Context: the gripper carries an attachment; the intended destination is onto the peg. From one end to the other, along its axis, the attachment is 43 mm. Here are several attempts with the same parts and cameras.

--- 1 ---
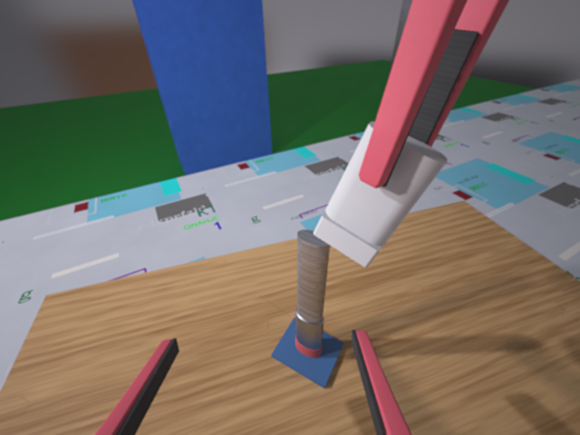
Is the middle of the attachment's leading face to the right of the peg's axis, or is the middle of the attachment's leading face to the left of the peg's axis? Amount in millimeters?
right, 13.1 mm

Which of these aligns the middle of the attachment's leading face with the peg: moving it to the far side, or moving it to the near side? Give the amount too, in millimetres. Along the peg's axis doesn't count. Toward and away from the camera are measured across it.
far side, 8.0 mm

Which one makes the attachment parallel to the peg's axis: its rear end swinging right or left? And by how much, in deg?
left, 19°

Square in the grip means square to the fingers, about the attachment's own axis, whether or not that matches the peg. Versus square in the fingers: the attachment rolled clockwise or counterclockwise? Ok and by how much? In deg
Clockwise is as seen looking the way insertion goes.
counterclockwise, 19°
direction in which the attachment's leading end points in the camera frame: [-0.31, 0.74, 0.60]

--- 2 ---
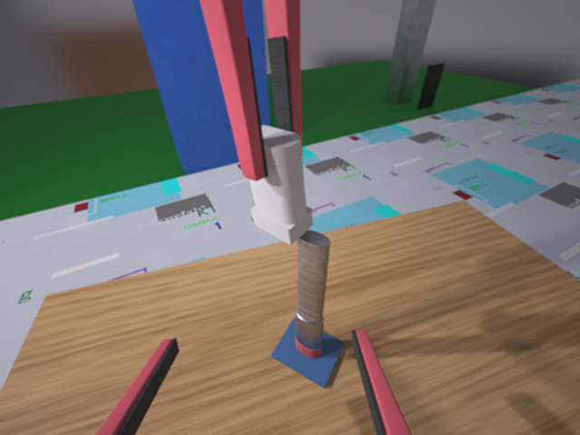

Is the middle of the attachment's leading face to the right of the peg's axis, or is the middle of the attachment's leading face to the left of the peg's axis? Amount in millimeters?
left, 13.4 mm

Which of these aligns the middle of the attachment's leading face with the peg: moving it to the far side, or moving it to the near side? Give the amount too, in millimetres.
near side, 7.2 mm

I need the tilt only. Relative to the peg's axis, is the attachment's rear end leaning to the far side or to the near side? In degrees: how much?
near side, 3°

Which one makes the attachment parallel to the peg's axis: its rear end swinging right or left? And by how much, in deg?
right, 5°

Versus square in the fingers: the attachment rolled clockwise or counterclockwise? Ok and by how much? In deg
clockwise, 1°
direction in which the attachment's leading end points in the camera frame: [0.11, 0.75, 0.65]
